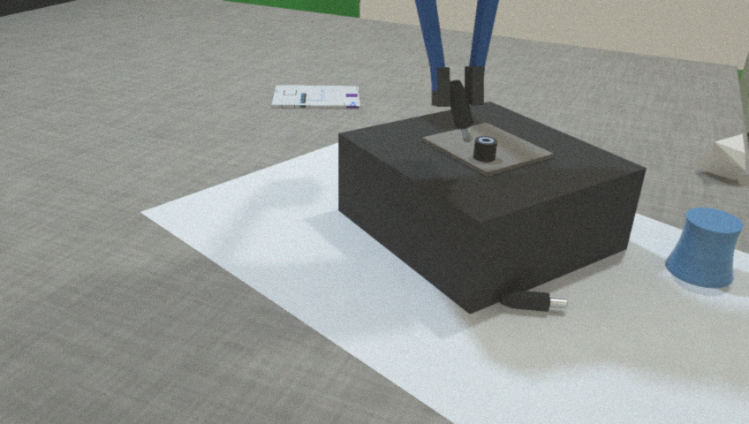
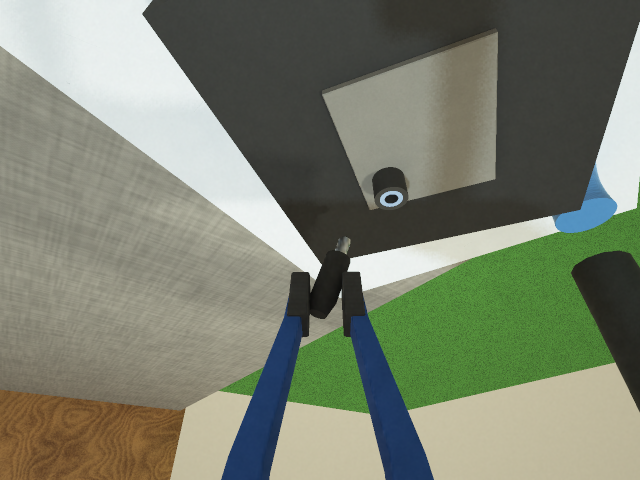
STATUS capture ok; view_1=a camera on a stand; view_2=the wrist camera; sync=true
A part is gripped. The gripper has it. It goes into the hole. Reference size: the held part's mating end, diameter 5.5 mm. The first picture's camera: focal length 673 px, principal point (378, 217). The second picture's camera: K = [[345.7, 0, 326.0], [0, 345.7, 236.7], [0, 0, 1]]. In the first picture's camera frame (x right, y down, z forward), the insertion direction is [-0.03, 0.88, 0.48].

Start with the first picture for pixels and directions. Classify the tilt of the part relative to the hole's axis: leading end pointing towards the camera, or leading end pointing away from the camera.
away
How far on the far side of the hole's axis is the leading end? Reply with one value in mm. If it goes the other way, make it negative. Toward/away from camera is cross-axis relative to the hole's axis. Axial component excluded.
-23.5
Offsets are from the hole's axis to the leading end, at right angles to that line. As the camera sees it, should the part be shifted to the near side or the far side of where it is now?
the far side
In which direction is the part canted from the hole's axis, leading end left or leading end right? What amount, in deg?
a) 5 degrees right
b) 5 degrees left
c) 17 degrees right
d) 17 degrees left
c
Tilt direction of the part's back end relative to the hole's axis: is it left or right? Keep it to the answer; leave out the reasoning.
left
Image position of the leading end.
(468, 140)
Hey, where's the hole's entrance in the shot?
(486, 140)
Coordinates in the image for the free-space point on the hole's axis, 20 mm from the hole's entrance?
(489, 110)
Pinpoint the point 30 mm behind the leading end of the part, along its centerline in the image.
(457, 95)
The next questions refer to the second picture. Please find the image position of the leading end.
(345, 238)
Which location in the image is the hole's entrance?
(391, 198)
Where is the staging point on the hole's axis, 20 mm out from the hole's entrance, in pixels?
(397, 236)
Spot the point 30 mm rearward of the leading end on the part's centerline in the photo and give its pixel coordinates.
(324, 295)
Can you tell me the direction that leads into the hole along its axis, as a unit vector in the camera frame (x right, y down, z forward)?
[-0.01, -0.80, 0.61]
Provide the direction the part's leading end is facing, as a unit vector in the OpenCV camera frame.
[0.32, -0.76, 0.57]
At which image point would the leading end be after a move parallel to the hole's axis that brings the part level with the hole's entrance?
(344, 225)
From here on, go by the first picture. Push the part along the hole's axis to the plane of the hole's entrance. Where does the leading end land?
(467, 153)
